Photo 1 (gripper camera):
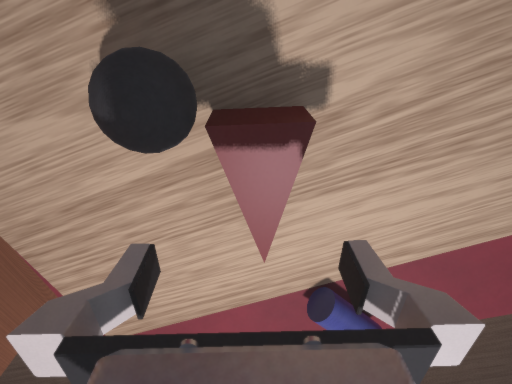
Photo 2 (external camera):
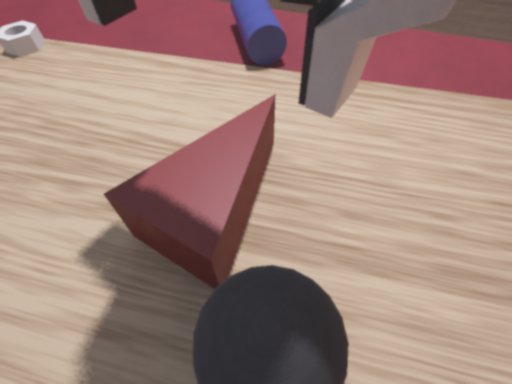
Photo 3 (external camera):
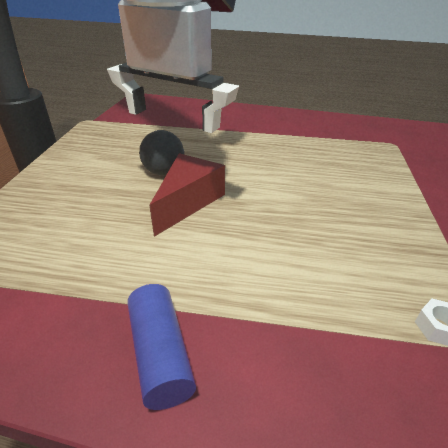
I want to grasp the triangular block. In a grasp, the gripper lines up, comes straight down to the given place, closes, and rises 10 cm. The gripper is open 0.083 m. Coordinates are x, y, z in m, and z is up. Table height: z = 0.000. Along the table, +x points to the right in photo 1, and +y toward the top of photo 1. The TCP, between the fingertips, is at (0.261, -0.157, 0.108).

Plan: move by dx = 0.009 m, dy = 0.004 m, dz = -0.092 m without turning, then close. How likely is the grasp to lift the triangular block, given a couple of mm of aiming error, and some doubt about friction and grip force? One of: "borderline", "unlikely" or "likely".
likely
